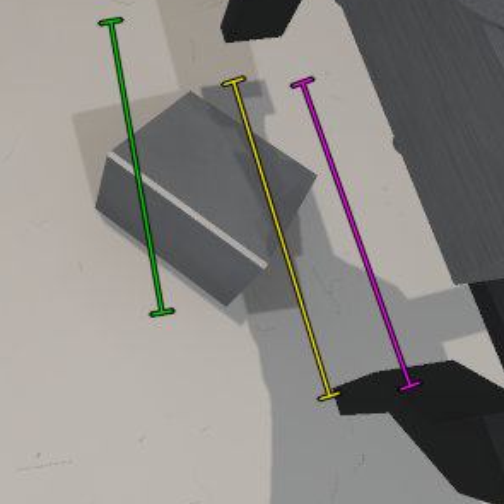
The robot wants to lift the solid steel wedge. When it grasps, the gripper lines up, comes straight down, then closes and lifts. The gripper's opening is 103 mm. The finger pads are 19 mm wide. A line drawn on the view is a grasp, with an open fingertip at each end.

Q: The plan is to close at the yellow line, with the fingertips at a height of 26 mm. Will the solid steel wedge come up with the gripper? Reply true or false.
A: false
